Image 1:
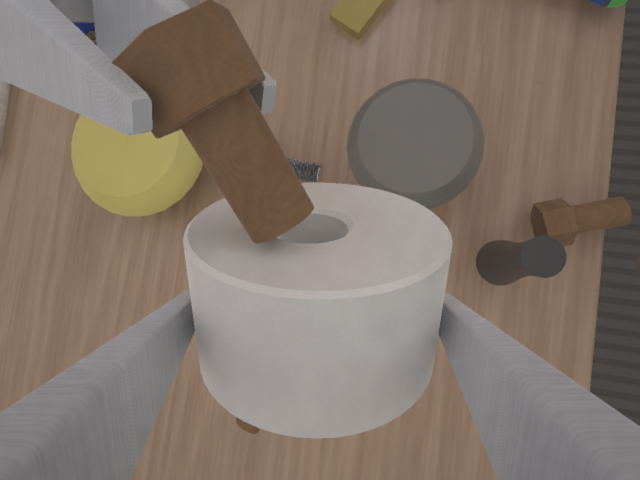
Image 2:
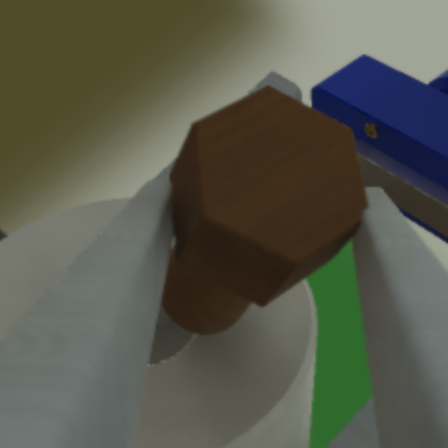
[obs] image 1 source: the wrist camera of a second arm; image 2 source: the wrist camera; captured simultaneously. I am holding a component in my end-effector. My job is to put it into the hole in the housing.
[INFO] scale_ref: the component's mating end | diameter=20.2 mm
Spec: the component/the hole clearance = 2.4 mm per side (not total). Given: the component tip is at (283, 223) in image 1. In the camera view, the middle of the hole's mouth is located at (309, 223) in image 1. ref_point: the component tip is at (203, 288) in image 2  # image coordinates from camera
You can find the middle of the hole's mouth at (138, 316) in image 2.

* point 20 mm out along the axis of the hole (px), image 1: (309, 162)
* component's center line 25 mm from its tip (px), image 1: (236, 145)
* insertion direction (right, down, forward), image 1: [-0.01, 0.90, 0.43]
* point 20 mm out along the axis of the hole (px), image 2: (134, 244)
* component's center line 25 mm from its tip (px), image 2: (234, 242)
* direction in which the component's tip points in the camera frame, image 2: [-0.30, 0.57, 0.76]
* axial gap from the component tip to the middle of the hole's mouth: 6 mm
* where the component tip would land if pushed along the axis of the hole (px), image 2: (203, 307)
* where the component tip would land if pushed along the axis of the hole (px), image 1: (283, 240)
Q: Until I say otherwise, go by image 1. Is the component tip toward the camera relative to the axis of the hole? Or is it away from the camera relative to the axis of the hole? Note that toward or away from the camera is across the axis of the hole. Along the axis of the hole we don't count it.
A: toward
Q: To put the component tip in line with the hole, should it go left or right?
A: right
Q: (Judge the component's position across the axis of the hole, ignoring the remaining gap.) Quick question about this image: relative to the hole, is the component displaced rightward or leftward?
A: It's displaced leftward.
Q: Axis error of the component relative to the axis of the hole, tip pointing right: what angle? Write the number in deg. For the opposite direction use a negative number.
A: +29
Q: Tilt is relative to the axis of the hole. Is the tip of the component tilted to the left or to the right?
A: The tip is tilted to the right.
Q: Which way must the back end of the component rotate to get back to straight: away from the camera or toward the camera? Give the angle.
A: Toward the camera, 7°
